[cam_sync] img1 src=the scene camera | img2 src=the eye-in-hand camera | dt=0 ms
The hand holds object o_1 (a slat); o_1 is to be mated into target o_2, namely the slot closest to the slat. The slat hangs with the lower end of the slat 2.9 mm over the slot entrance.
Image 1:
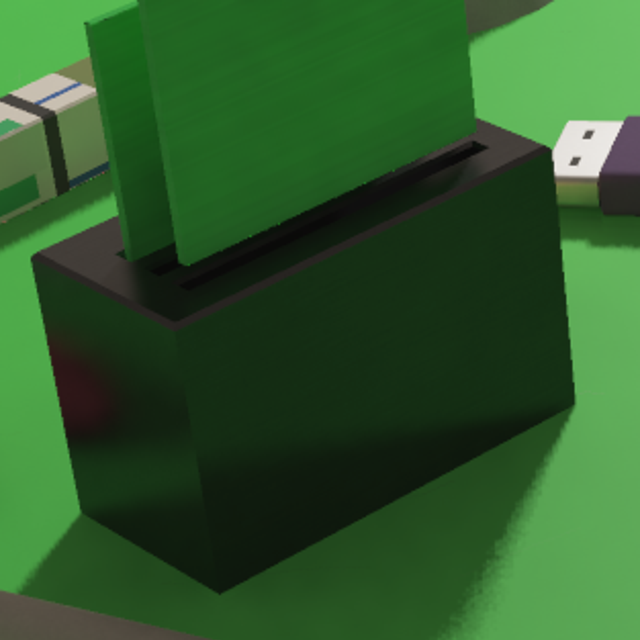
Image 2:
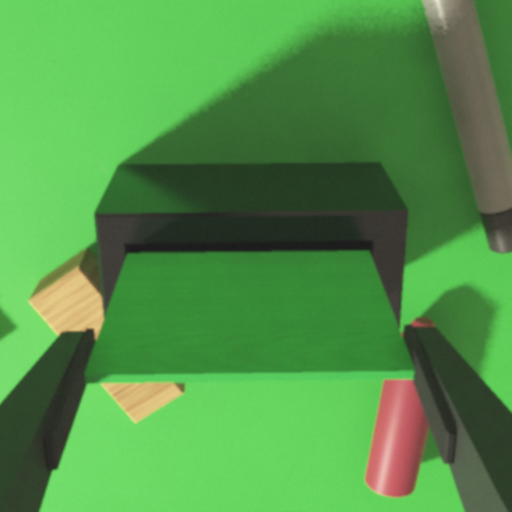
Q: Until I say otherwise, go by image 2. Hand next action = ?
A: It's lined up and straight, so push it straight in.
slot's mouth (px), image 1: x=334, y=213
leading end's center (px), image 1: x=332, y=196
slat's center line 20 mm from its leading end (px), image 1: x=317, y=82
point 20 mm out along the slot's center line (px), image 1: x=319, y=100
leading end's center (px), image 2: x=248, y=255
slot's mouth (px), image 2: x=249, y=250
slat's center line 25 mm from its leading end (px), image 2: x=249, y=292
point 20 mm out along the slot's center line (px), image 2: x=250, y=278
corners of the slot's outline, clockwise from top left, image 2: x=126, y=245, x=371, y=242, x=370, y=254, x=127, y=257
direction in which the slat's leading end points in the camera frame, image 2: [-0.03, -0.44, 0.90]
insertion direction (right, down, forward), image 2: [-0.03, -0.45, 0.89]
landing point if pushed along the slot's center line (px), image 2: x=248, y=251
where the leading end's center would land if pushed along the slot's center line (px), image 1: x=334, y=212
